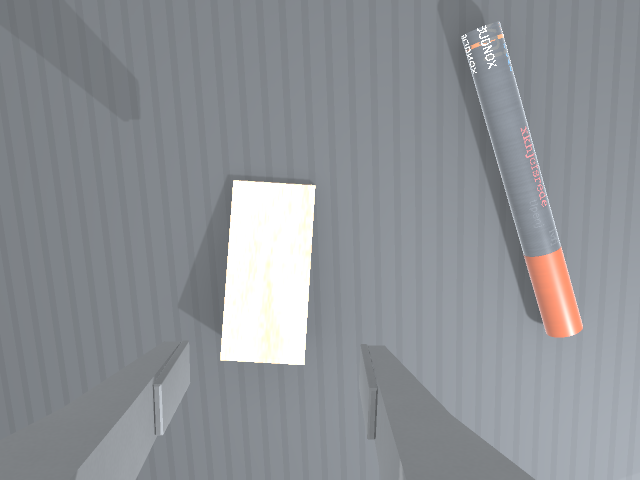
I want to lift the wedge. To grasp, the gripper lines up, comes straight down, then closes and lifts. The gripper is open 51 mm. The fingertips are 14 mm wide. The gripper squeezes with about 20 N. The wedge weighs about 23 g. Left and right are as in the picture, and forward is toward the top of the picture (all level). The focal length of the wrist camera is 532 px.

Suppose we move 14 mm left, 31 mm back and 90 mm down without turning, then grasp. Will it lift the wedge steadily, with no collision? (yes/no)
yes
